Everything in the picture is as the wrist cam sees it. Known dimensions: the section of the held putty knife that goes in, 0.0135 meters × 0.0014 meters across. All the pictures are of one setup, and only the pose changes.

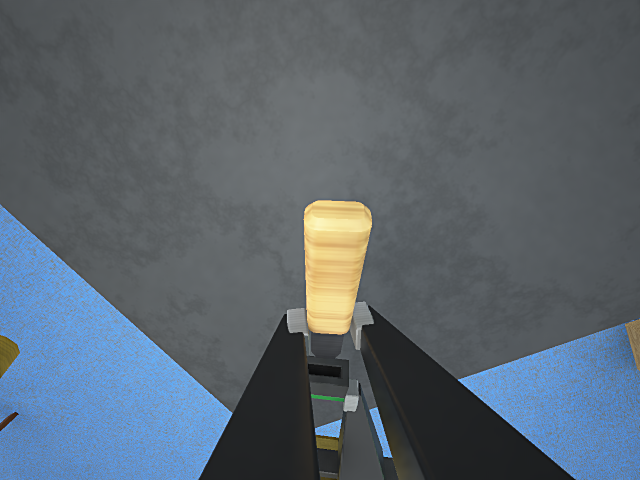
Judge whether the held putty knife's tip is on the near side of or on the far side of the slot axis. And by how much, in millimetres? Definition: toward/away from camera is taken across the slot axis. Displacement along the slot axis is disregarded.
2.2 mm to the far side
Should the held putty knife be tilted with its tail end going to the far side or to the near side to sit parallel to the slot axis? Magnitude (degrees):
1° to the near side
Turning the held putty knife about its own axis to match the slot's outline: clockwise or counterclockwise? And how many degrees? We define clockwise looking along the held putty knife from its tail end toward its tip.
2° clockwise
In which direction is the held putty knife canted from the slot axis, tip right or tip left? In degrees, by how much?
0°
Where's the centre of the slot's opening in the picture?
(324, 370)
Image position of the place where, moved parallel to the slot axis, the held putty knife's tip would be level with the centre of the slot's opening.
(324, 365)

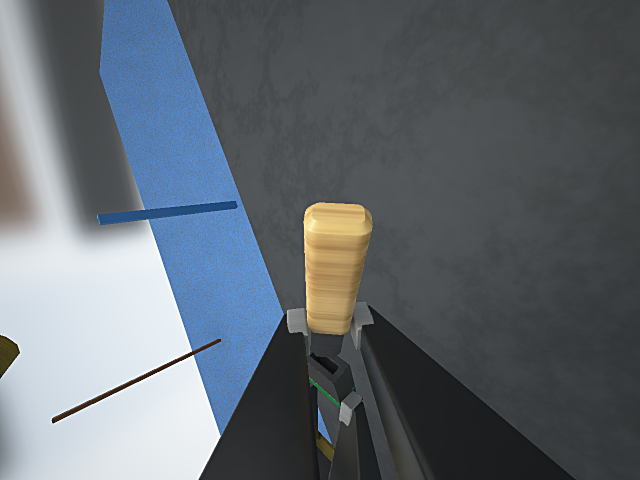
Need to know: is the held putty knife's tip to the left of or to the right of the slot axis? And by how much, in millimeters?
1.3 mm right
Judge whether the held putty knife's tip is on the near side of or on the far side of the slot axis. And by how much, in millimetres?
7.1 mm to the near side
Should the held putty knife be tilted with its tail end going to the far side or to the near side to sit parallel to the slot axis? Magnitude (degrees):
14° to the far side
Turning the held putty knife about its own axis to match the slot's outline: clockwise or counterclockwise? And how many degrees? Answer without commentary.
38° clockwise
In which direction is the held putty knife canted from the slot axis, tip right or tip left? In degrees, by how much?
8° left
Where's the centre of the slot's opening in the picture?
(324, 360)
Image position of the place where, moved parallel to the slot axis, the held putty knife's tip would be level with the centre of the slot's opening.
(330, 371)

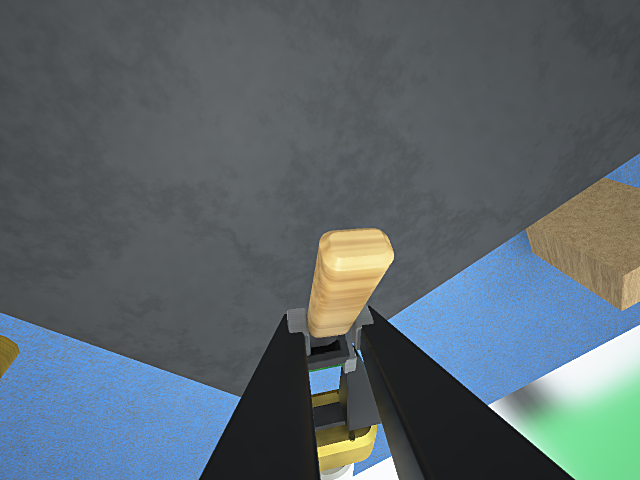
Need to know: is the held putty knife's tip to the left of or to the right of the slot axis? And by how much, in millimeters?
2.6 mm left
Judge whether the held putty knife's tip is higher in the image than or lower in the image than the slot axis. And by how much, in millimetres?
0.5 mm lower
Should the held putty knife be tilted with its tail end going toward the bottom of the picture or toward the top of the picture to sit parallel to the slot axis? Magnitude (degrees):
1° down
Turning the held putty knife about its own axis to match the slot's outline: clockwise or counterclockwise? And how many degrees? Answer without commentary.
2° counterclockwise
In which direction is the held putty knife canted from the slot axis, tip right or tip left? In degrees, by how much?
2° left
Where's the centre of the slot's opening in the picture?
(323, 347)
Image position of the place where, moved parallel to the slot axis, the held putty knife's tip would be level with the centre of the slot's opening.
(318, 348)

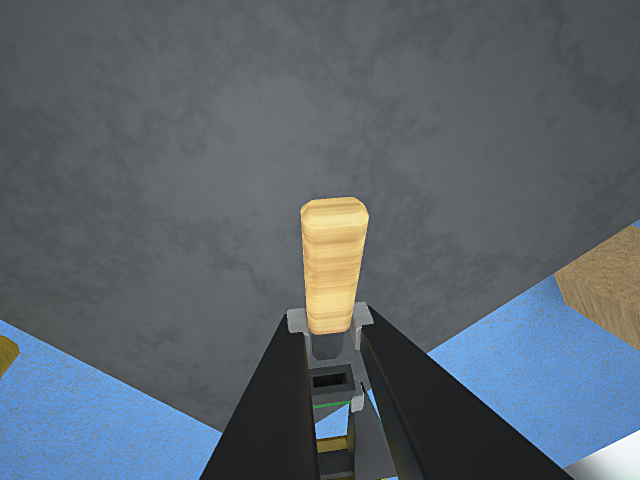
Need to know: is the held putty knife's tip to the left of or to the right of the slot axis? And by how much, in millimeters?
2.9 mm left
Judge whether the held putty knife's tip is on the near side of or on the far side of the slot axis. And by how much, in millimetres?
4.2 mm to the far side
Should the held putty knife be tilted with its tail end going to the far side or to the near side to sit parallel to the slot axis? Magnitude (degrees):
3° to the near side
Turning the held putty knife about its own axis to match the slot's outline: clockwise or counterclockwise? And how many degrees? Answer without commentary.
0°
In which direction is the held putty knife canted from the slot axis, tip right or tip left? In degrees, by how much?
1° right
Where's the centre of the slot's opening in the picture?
(329, 379)
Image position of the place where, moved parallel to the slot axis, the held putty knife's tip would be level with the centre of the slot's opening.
(325, 370)

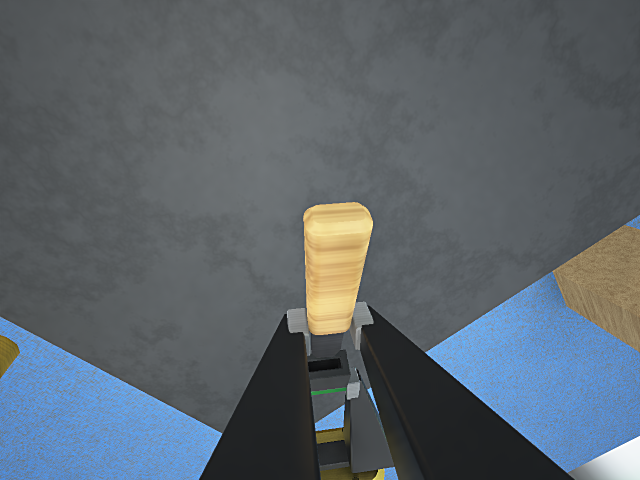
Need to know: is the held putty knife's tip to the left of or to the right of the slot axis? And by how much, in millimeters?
0.0 mm
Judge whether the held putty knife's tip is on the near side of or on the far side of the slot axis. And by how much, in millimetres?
0.0 mm
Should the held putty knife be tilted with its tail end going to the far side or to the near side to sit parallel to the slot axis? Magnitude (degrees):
0°
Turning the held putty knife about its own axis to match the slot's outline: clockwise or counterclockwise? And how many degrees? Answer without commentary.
0°
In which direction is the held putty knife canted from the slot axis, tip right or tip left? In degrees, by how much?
0°
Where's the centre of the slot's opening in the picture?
(324, 364)
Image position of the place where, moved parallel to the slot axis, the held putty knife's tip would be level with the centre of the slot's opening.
(324, 364)

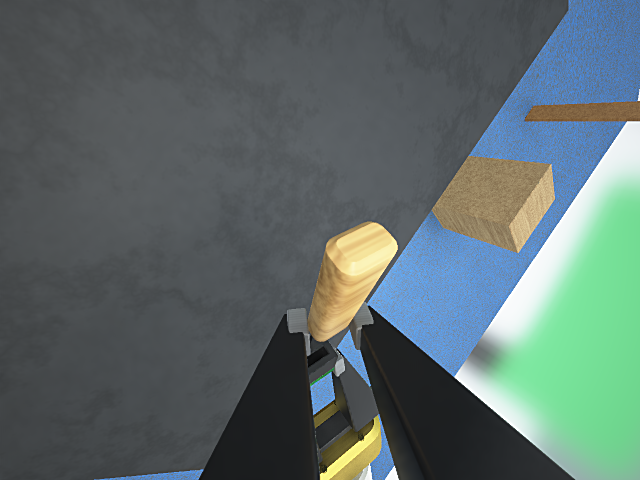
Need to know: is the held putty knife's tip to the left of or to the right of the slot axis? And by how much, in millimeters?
1.2 mm right
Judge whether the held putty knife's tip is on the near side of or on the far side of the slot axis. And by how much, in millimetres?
0.9 mm to the near side
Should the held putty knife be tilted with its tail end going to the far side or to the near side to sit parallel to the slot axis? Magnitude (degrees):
5° to the far side
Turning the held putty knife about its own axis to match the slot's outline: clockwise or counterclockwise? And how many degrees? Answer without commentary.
0°
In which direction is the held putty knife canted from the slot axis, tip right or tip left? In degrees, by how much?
4° left
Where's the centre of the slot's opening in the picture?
(313, 357)
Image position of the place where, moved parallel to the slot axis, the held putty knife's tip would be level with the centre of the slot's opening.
(315, 359)

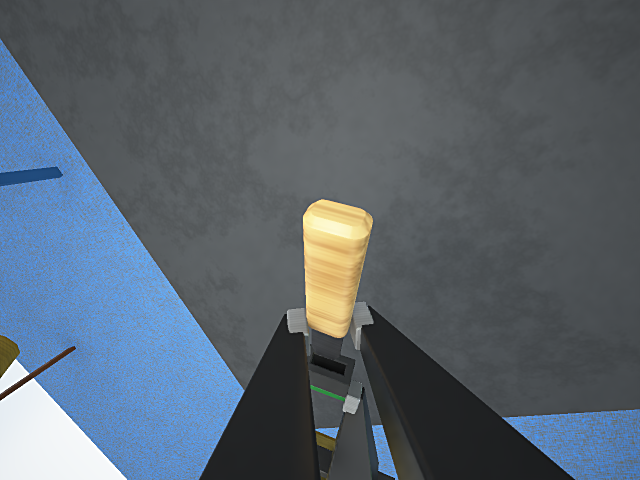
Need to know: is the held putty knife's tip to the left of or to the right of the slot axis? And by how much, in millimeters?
2.0 mm left
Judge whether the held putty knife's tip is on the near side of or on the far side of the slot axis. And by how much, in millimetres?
0.8 mm to the far side
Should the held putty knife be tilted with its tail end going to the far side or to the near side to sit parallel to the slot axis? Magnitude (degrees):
0°
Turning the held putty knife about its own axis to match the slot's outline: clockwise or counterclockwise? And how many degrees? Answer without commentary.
3° counterclockwise
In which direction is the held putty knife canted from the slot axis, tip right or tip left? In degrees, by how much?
0°
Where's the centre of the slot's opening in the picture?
(328, 363)
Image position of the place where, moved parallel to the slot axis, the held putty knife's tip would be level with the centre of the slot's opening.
(324, 361)

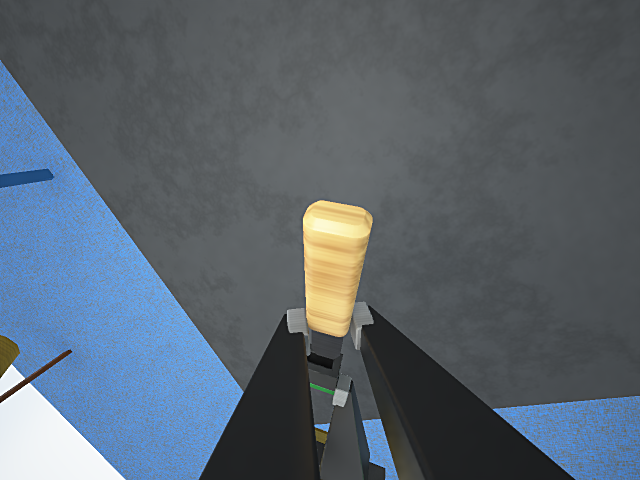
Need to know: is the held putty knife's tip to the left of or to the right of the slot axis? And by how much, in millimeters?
4.1 mm right
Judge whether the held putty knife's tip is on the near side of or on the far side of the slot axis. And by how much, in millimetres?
2.0 mm to the near side
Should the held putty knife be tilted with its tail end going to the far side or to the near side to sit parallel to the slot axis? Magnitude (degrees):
0°
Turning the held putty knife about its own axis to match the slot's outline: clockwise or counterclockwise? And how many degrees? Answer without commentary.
2° clockwise
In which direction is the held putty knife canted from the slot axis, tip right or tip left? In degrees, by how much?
0°
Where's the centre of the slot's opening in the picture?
(316, 358)
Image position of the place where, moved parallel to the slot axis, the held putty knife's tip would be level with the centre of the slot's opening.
(324, 363)
